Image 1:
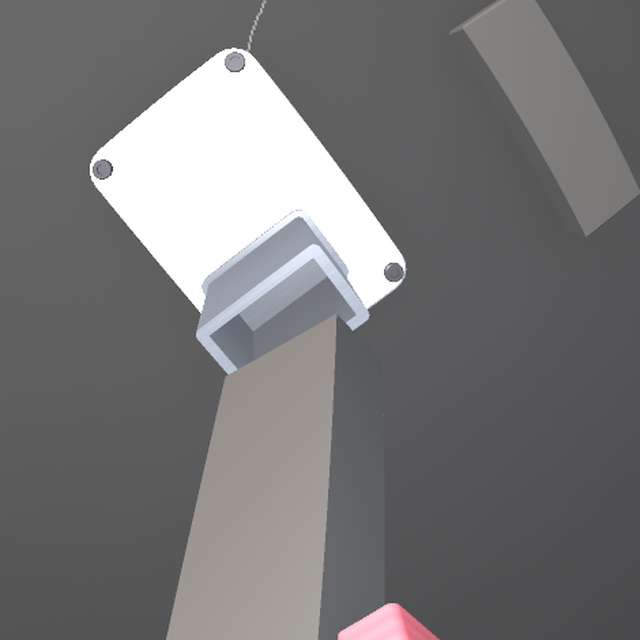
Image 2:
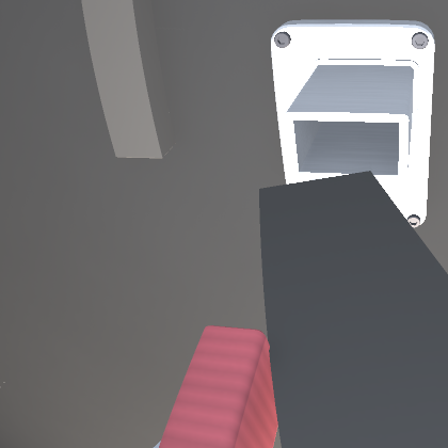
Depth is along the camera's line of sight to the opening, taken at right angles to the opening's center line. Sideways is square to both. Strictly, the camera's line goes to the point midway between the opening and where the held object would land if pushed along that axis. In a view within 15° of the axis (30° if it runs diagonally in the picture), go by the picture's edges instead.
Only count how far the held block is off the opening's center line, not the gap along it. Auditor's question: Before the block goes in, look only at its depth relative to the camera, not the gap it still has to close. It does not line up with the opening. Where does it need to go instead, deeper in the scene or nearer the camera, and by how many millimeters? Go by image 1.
Deeper in the scene, 1.2 mm
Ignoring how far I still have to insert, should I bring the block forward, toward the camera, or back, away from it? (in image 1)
I should bring it back.
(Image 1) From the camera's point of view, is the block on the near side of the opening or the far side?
The near side.
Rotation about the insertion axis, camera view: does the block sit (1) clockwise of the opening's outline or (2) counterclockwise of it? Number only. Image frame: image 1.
2
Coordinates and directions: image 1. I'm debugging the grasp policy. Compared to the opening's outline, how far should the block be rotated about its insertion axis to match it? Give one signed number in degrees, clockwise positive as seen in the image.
2.6°
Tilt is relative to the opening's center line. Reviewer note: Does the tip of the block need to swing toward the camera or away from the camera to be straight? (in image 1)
The tip needs to swing 20.0° away from the camera.
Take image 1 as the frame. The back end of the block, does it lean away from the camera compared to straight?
Yes
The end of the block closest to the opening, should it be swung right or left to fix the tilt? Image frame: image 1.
It should be swung left.
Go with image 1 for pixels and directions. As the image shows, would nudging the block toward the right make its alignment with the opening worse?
Yes
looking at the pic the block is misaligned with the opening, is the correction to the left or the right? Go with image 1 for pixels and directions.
to the left
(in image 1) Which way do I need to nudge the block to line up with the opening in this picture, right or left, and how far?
Left, 2.3 mm
